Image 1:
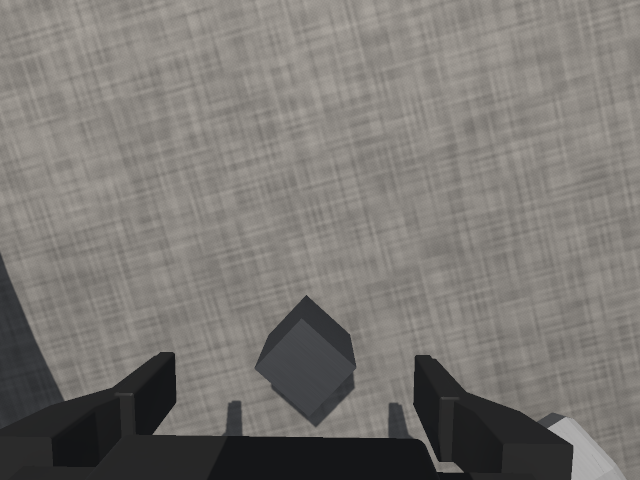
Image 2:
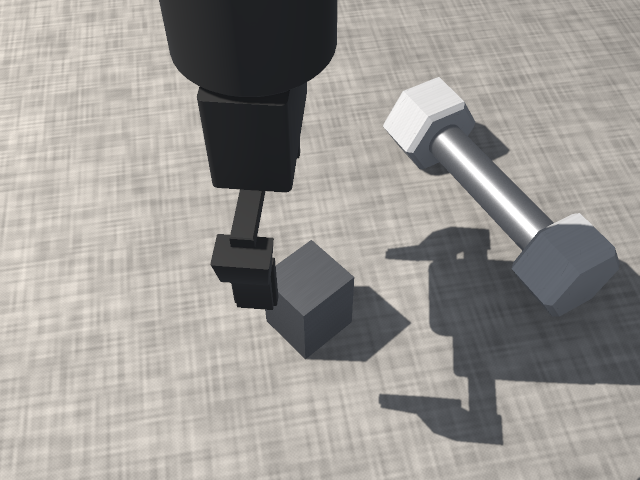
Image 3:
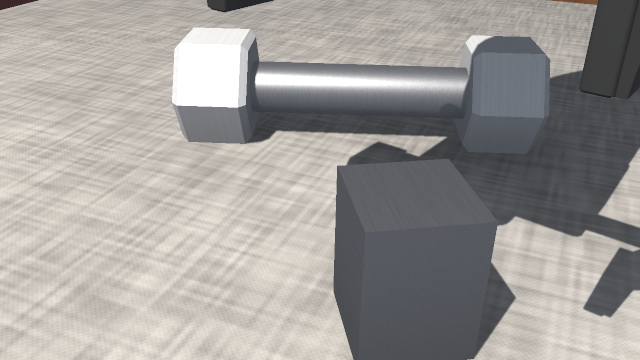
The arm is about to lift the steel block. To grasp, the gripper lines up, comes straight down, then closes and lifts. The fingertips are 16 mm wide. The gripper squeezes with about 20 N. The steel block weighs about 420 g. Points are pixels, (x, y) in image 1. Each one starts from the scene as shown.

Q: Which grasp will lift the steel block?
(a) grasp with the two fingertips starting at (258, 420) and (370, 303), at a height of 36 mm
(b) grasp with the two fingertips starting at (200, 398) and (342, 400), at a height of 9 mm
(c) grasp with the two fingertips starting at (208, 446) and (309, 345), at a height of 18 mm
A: (a)

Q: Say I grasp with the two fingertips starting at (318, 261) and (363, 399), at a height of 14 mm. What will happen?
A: It slips out as the fingers close.

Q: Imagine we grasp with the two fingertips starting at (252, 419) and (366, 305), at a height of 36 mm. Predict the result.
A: It's held firmly, and lifts cleanly.

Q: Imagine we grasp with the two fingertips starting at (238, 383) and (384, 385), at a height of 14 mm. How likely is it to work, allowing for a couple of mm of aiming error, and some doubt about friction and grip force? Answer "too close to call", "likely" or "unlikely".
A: unlikely

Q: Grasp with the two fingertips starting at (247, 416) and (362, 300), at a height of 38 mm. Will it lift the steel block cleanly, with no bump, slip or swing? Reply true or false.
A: true

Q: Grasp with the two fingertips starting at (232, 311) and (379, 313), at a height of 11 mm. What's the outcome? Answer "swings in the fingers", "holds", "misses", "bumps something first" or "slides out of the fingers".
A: slides out of the fingers
